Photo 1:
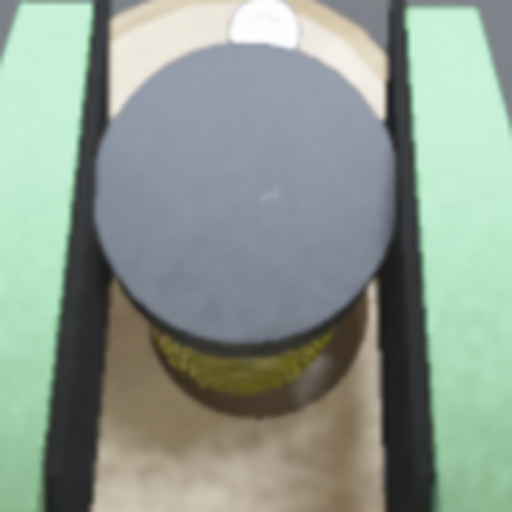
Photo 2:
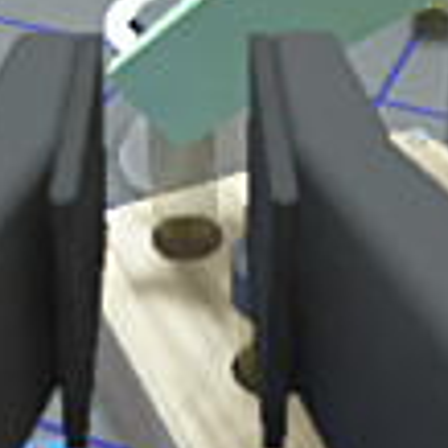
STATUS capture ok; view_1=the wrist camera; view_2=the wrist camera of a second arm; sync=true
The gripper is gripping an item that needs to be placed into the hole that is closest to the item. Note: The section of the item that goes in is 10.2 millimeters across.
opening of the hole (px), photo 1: (257, 305)
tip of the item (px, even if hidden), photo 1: (243, 297)
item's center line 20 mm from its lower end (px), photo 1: (245, 248)
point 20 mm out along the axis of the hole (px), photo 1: (259, 259)
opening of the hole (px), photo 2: (186, 237)
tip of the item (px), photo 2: (184, 222)
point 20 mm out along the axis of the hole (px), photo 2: (182, 138)
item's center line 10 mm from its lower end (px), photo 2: (183, 172)
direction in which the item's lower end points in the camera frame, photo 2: [0.03, 0.80, 0.60]
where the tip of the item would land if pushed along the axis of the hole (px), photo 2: (185, 240)
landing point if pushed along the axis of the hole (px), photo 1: (244, 305)
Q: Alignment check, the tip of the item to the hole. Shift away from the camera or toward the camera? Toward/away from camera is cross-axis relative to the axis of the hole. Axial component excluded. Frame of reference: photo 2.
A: away
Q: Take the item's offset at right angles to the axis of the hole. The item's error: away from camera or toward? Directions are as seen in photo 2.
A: Toward the camera.
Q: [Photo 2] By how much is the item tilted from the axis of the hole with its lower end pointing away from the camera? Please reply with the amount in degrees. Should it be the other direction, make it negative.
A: 0
